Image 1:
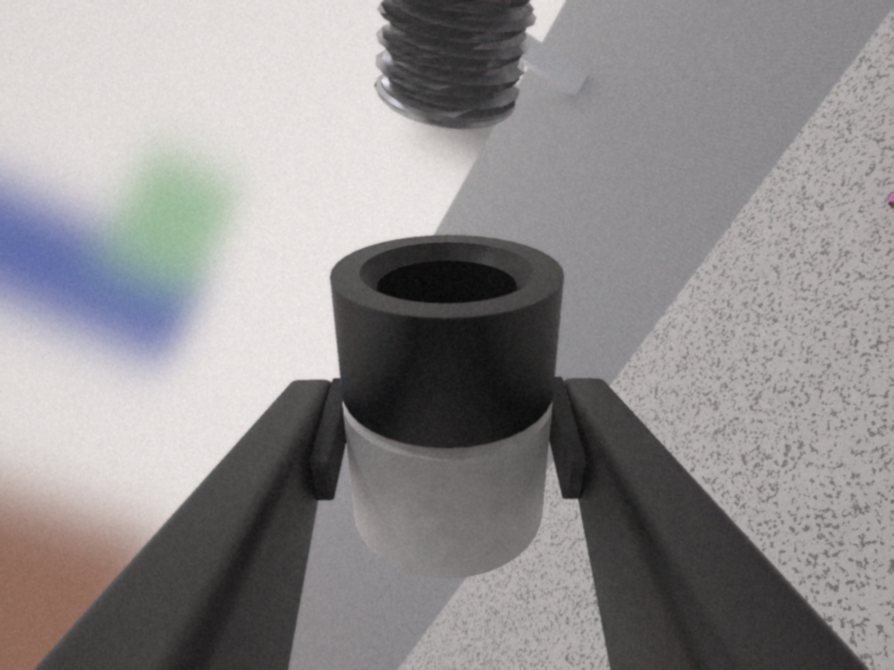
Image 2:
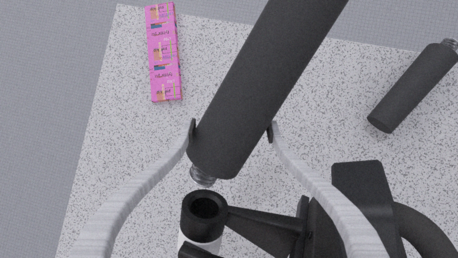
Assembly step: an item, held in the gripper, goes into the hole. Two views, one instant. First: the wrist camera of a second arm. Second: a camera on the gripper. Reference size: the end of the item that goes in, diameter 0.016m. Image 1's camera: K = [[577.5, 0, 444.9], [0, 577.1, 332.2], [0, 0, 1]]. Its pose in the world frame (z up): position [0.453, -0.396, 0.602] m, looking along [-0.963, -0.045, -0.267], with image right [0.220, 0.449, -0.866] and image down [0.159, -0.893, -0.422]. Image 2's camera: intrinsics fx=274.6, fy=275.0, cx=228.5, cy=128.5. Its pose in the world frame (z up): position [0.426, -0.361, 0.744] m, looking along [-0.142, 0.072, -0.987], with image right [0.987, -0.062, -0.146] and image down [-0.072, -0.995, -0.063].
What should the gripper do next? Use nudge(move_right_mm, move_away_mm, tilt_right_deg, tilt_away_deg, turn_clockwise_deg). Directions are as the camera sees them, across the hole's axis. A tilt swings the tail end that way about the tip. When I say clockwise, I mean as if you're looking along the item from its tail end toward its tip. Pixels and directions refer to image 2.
nudge(4.7, -1.5, -19, -2, 0)
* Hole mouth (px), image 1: (446, 268)
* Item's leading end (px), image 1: (445, 99)
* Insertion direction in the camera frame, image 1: [0.01, 0.89, 0.45]
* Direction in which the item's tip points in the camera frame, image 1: [-0.13, 0.71, 0.69]
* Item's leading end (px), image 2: (200, 178)
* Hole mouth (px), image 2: (205, 205)
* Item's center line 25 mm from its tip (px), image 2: (221, 143)
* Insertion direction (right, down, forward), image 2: [-0.16, 0.86, 0.48]
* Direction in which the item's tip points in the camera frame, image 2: [-0.47, 0.79, 0.40]
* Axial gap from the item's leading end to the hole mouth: 18.0 mm
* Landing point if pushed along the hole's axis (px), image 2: (197, 202)
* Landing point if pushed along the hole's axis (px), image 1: (446, 254)
